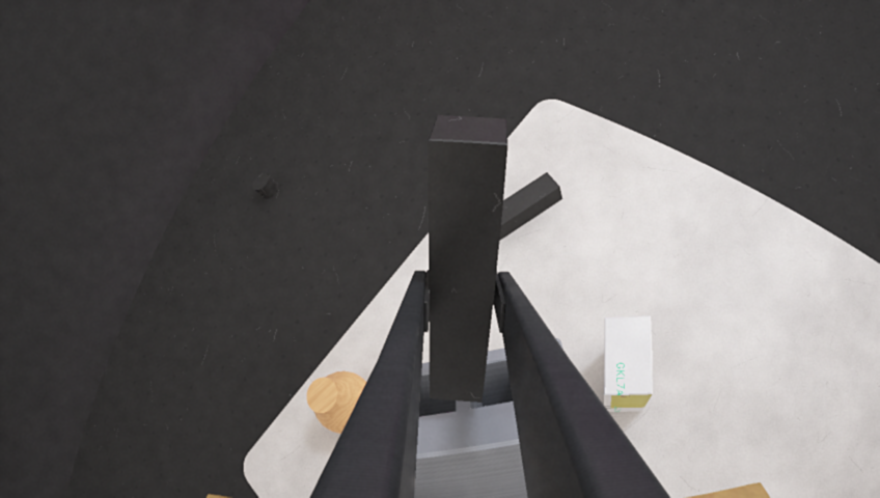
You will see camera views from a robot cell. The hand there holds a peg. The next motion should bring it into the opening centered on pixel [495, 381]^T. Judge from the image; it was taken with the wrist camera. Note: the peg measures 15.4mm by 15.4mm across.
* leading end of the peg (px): (457, 381)
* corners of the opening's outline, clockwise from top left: (468, 366), (519, 356), (525, 398), (470, 408)
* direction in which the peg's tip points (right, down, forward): [-0.01, 0.82, 0.57]
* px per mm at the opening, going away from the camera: 2.3
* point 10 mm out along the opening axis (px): (489, 362)
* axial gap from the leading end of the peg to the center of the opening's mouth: 9.2 mm
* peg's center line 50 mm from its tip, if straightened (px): (405, 251)
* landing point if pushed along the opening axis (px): (464, 398)

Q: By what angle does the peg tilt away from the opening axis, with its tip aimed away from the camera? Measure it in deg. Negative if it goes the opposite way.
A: 4

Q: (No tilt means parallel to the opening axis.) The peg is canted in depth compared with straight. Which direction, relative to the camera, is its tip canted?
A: Away from the camera

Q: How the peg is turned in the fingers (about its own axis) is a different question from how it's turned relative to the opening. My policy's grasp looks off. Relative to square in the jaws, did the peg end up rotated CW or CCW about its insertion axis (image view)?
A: CW

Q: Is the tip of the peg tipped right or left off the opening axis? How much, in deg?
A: left, 16 deg

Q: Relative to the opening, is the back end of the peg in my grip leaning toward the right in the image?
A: Yes

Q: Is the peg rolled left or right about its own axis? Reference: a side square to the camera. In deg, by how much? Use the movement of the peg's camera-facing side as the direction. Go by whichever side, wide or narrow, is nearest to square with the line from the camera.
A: left, 2 deg

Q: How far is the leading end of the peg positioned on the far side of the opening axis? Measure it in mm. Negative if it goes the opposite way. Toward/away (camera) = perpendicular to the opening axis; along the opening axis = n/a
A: -2.4

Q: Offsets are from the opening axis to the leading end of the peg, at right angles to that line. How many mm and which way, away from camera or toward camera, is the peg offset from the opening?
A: 2.4 mm toward the camera.
